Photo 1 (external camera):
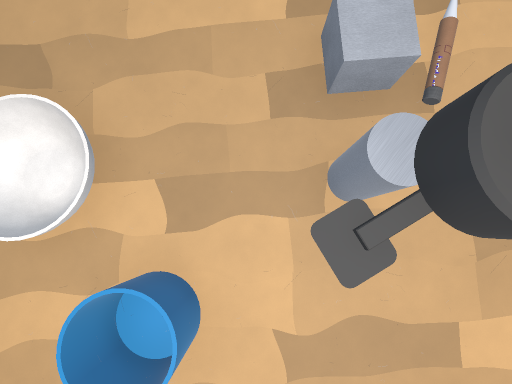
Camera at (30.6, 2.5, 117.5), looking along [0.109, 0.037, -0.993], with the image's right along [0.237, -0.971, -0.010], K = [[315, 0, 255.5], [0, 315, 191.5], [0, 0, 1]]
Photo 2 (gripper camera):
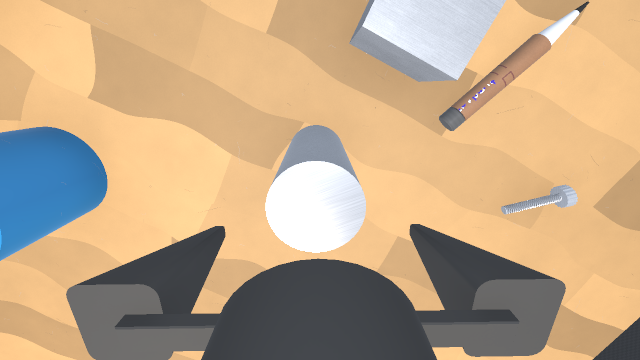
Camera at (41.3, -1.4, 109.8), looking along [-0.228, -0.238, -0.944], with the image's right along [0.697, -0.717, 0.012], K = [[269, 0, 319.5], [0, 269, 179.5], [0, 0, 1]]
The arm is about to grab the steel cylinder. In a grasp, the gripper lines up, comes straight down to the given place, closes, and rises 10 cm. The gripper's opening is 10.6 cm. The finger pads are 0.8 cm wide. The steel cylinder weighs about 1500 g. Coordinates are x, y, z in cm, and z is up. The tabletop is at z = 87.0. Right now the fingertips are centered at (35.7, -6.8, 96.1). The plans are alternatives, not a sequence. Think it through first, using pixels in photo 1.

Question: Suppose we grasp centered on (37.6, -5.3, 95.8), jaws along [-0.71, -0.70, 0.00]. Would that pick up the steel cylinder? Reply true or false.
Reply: Open fingertips: (349, 94) and (433, 222)
Their height above the table: 8.8 cm
Way in: clear.
The fingers overlap it by 2.6 cm from their tips.
Width at the pads: 4.6 cm
Once gripped, the pads press on it head-on.
Weight: about 1500 g
Center of mass: (371, 166), 0.2 cm horizontally from the middle of where it's gripped
The pads can hold that.
Answer: true

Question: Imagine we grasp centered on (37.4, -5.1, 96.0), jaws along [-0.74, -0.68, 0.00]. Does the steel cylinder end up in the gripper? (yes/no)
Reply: Open fingertips: (349, 93) and (430, 224)
Their height above the table: 9.0 cm
Way in: clear.
The fingers overlap it by 2.4 cm from their tips.
Width at the pads: 4.6 cm
Once gripped, the pads press on it head-on.
Weight: about 1500 g
Center of mass: (371, 166), 0.1 cm horizontally from the middle of where it's gripped
The pads can hold that.
Answer: yes

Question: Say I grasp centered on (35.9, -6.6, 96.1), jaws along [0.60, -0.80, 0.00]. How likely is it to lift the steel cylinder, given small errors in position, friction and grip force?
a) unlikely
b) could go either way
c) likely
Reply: Open fingertips: (335, 213) and (475, 153)
Their height above the table: 9.1 cm
Way in: clear.
The fingers overlap it by 2.3 cm from their tips.
They meet a corner or a slope.
That's too steep for friction to hold.
Answer: a
